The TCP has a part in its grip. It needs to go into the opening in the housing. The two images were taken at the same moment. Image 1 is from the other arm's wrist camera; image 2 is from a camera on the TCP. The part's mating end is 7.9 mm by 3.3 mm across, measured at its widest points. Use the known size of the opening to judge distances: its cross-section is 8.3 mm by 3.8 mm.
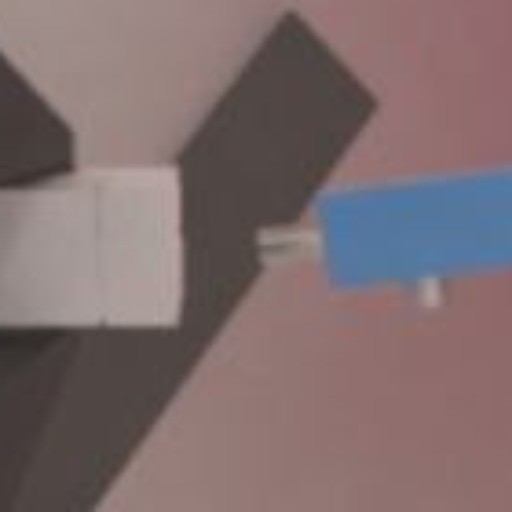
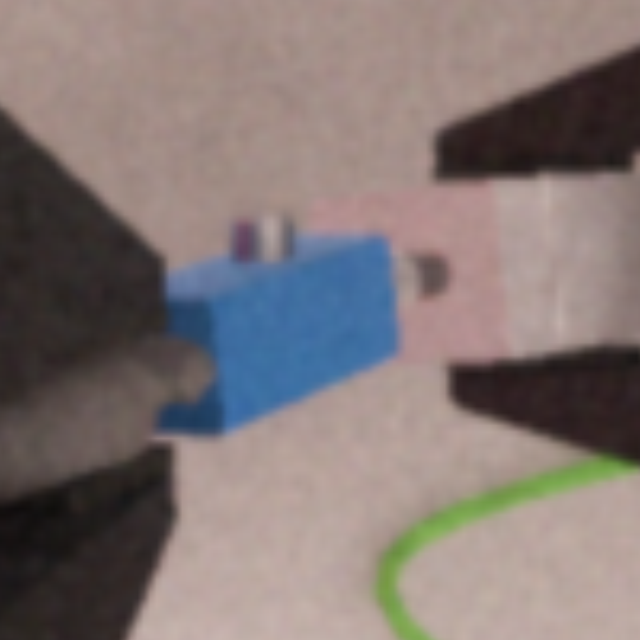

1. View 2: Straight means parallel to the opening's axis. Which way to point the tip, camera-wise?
Toward the camera.

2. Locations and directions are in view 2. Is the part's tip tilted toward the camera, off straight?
No.

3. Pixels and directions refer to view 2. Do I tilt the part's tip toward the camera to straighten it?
Yes.

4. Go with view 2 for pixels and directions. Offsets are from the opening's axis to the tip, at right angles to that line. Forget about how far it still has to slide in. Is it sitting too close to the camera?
Yes

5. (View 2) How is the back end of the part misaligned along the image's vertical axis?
Tilted down
